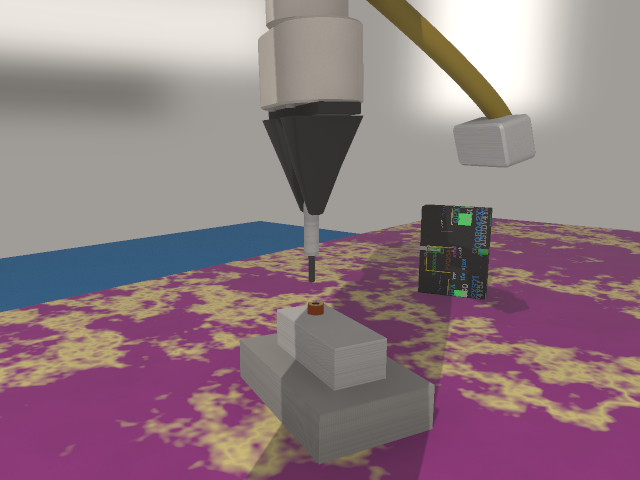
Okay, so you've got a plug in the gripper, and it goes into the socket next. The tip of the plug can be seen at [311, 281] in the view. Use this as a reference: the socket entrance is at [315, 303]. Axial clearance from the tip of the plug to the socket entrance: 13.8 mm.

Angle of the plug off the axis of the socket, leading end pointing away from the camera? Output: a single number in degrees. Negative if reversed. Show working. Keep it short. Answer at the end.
If it were straight, the plug would be seen about 75° from end-on
It's seen about 68° from end-on
Its tail end leans 75 - 68 = 7° towards the camera, so its leading end points away from the camera
=> 7
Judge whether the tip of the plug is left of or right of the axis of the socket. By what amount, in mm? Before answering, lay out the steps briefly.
Leading end at [311, 281], socket at [315, 303]
Gap along the axis ≈ 13.8 mm
Pushed straight in, it lands at [311, 303]
Its miss has a component of 4.3 px left
Scale that way ≈ 1.65 px/mm
Offset = 4.3 / 1.65 = 2.6 mm
=> Left, 2.6 mm
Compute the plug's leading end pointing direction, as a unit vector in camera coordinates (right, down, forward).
[0.00, 0.95, 0.31]
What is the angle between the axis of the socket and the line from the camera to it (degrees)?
73°
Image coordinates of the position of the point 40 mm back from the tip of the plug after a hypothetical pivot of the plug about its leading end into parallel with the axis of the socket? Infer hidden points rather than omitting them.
[312, 215]
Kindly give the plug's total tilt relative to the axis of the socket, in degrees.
8°
